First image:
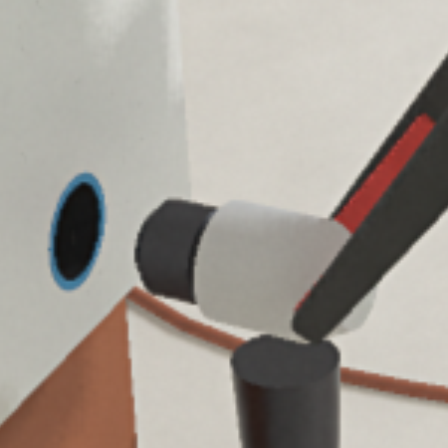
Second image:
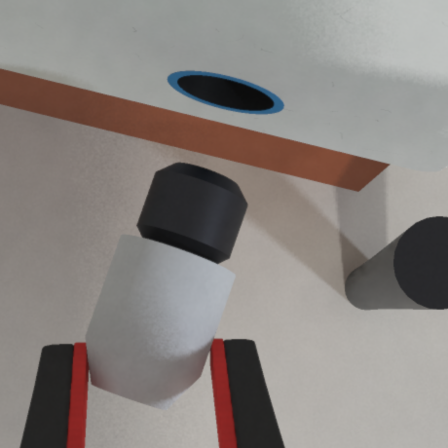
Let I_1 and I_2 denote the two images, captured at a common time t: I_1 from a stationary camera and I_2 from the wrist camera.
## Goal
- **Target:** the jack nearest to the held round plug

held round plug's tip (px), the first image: [153, 243]
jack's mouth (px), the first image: [77, 231]
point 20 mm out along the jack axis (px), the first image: [186, 250]
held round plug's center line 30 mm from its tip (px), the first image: [312, 280]
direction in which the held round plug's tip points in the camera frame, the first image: [-0.88, -0.14, 0.46]
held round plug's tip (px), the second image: [206, 175]
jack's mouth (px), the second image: [225, 93]
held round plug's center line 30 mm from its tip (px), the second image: [145, 348]
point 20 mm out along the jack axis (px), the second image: [197, 211]
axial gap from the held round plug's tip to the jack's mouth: 14 mm
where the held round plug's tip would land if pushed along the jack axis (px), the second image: [226, 93]
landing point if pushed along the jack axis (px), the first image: [77, 230]
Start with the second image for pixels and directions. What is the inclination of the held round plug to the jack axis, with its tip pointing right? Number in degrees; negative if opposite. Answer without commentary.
6
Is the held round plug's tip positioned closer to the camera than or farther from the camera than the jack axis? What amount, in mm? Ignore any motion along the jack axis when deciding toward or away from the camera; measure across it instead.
0 mm
